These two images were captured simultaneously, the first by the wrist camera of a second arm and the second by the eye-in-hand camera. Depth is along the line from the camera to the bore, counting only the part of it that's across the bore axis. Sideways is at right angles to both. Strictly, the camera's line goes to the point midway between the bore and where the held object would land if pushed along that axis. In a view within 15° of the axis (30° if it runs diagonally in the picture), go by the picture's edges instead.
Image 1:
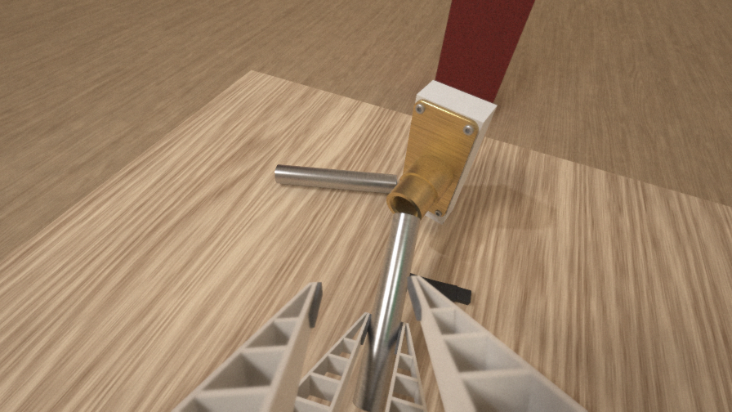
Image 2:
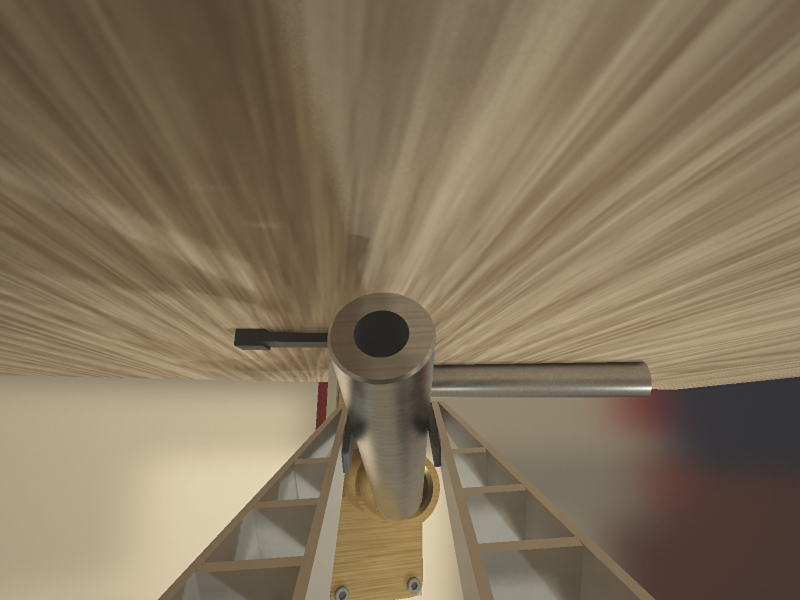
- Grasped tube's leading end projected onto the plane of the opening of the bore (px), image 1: (411, 212)
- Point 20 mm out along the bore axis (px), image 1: (387, 227)
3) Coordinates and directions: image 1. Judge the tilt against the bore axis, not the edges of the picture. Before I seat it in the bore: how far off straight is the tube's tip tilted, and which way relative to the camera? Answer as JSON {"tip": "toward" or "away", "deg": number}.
{"tip": "toward", "deg": 16}
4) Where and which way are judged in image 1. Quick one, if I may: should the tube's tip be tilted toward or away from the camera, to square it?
Away
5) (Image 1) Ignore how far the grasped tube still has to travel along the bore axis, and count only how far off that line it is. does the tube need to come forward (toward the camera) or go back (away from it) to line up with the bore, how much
back, 2.8 mm
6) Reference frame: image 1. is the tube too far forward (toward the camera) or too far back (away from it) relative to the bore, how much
too far forward, 2.8 mm
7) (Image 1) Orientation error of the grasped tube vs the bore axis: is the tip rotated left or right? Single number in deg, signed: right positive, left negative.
-26
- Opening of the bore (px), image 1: (403, 208)
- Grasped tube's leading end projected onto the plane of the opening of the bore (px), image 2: (393, 491)
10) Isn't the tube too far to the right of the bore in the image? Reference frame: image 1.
Yes
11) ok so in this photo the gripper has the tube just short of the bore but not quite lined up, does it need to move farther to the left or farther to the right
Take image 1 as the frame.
farther to the left
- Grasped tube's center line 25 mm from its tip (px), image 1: (399, 252)
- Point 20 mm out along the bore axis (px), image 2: (427, 495)
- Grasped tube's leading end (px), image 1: (406, 217)
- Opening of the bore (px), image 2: (407, 488)
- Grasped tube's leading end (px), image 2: (398, 494)
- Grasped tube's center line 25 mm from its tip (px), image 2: (396, 476)
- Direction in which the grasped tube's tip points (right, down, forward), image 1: [0.23, -0.94, 0.26]
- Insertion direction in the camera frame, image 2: [-0.37, 0.26, 0.90]
